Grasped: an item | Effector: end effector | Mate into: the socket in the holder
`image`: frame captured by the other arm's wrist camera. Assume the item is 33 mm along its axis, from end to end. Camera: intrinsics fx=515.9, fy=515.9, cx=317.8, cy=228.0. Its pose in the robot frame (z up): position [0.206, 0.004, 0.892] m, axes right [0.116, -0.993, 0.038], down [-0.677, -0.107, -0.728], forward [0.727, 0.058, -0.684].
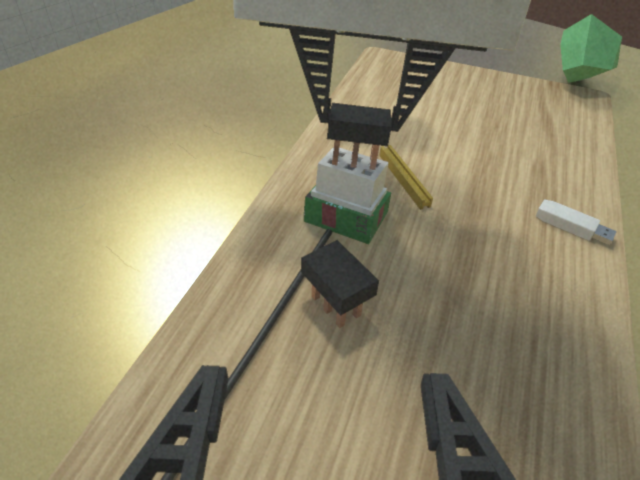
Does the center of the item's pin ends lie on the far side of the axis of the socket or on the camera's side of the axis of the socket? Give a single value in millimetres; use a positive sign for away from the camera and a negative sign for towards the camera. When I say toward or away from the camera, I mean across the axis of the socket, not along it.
0
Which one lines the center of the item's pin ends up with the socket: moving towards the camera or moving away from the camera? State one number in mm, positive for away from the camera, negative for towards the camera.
0
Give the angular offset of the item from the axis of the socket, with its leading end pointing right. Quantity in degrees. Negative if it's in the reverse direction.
0
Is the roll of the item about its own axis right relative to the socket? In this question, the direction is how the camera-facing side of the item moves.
yes
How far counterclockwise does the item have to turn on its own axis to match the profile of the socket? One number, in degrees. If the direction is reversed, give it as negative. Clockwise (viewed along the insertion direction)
-20
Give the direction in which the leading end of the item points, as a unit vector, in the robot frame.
[-0.10, 0.03, -0.99]
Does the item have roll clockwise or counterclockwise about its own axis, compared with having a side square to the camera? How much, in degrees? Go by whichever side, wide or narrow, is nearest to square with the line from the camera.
counterclockwise, 2°
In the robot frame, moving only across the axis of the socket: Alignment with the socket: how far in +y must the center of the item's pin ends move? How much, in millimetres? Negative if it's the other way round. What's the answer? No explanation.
0
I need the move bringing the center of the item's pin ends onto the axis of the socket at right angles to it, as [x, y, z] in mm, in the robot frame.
[-0.2, 0.1, 0.0]
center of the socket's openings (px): [353, 162]
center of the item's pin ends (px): [353, 161]
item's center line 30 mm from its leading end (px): [360, 118]
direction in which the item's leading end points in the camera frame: [-0.08, 0.79, 0.61]
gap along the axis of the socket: 1 mm
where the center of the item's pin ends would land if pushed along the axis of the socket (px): [353, 162]
